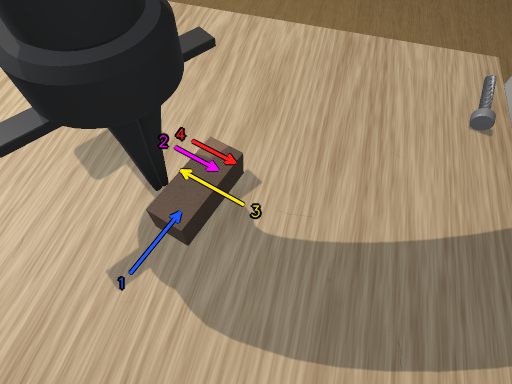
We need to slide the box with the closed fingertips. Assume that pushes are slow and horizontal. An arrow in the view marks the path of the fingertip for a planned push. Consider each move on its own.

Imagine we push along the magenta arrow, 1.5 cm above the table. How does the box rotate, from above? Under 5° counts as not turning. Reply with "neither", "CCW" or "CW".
CW

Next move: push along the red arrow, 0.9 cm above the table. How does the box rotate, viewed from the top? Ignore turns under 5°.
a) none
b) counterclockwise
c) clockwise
c

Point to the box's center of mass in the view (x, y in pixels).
[199, 189]
